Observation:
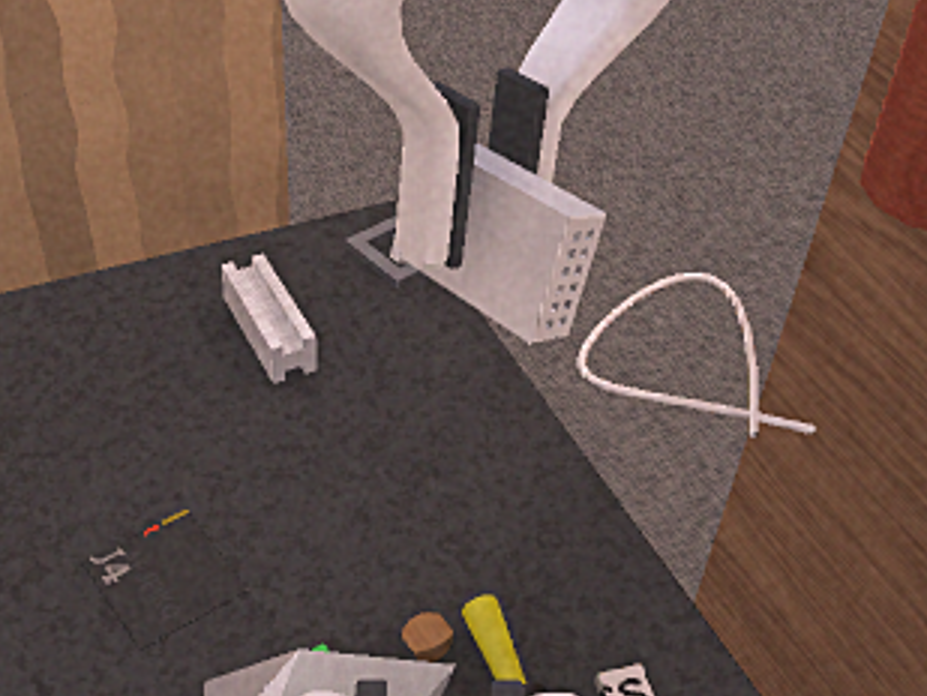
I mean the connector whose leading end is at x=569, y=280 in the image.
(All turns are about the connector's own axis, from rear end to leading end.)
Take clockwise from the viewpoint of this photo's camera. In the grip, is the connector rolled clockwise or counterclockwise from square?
clockwise
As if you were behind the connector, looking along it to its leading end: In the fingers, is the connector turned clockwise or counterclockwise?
counterclockwise
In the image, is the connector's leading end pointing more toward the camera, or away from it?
toward
